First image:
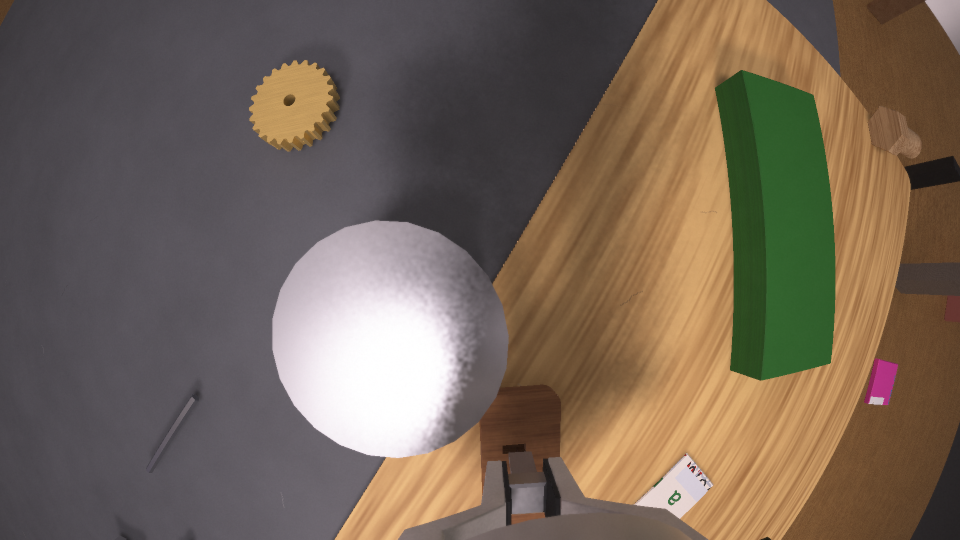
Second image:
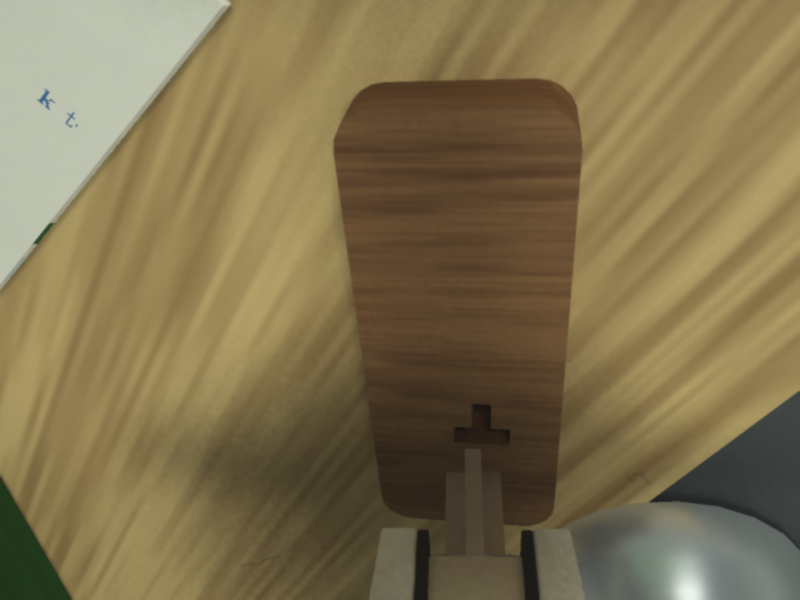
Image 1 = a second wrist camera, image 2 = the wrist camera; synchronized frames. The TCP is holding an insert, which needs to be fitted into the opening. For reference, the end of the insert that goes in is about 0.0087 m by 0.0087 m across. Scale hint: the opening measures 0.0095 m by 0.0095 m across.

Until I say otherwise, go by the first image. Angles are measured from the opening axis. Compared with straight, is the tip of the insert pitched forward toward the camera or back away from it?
The tip is pitched back away from the camera.
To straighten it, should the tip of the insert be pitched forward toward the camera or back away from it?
The tip should be pitched forward toward the camera.
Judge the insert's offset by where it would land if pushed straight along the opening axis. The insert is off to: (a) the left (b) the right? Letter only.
b
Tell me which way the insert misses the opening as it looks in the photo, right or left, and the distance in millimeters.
Right, 1.1 millimeters
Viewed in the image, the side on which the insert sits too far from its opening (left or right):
Right
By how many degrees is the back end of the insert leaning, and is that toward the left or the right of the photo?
4°, toward the left.
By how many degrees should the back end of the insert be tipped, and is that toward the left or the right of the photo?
4°, toward the right.
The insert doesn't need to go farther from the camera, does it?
Yes, it does.
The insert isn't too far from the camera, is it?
No, it isn't.
